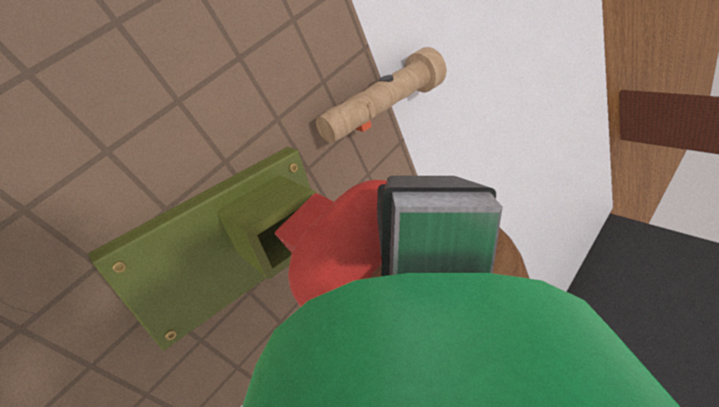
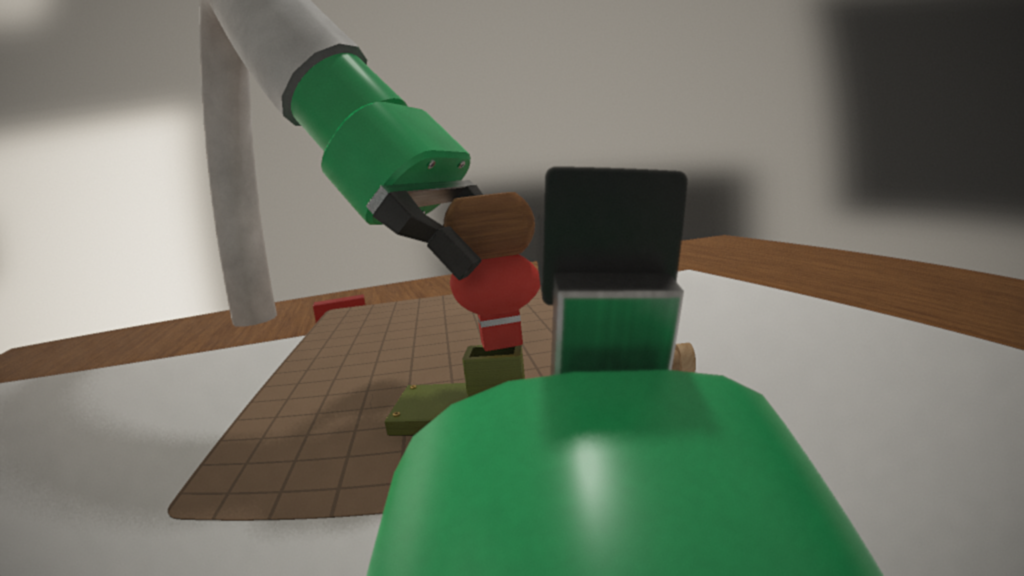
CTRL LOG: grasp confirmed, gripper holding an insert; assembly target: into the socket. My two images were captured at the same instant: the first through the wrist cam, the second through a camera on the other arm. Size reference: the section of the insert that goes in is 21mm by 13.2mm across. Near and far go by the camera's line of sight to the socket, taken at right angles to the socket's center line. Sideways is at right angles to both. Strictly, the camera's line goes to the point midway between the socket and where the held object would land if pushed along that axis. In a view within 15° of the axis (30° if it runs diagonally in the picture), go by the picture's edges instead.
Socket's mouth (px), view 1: (291, 234)

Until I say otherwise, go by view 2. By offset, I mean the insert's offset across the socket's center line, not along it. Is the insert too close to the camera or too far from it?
Too far

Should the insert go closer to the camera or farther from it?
Closer
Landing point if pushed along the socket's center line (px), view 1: (300, 221)

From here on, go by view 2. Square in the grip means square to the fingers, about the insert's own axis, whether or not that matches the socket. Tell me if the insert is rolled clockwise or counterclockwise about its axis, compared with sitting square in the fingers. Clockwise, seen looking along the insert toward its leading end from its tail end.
Counterclockwise
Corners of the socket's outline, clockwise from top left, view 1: (256, 235), (310, 200), (322, 233), (272, 268)
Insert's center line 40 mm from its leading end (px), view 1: (377, 268)

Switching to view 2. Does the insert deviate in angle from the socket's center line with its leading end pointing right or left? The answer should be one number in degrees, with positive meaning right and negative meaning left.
+1
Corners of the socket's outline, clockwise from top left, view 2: (473, 347), (515, 344), (514, 354), (468, 357)
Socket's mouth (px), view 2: (492, 350)
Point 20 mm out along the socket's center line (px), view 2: (488, 315)
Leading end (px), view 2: (501, 344)
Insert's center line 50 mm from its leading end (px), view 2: (490, 253)
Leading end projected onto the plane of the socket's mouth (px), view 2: (502, 348)

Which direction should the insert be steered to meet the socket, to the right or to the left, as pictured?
It should be steered to the left.

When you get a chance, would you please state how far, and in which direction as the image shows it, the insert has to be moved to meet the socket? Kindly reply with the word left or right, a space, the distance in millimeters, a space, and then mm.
left 5.3 mm
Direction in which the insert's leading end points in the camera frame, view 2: [0.11, 0.97, 0.22]
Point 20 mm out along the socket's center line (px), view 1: (323, 254)

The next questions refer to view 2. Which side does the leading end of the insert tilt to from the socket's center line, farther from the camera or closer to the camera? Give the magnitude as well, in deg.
Farther, 1 degree

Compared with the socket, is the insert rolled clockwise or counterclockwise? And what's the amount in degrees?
Counterclockwise, 15 degrees
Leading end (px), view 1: (303, 223)

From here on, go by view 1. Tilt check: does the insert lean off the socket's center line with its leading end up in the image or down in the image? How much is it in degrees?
Up, 1 degree
